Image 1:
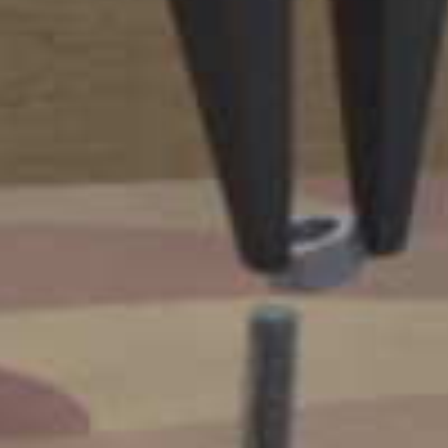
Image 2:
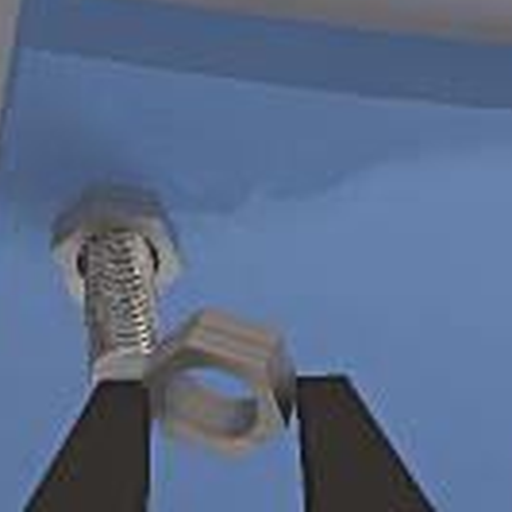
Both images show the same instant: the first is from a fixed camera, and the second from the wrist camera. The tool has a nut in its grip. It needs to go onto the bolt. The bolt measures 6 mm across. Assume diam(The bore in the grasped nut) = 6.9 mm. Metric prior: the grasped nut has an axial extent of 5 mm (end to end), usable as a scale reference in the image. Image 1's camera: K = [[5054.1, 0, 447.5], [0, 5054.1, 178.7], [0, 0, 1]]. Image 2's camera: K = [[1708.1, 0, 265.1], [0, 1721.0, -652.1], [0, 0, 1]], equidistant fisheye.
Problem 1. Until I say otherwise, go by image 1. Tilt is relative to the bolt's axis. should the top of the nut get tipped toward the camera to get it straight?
no

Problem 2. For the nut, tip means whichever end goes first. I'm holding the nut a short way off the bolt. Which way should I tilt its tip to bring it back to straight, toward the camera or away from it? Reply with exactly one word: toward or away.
toward

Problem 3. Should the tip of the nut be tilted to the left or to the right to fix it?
The tip should be tilted to the left.

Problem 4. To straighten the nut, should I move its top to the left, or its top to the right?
Top to the right

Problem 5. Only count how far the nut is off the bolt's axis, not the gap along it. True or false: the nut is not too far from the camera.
False

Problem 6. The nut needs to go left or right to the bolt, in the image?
Left

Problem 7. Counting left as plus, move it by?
4.5 mm
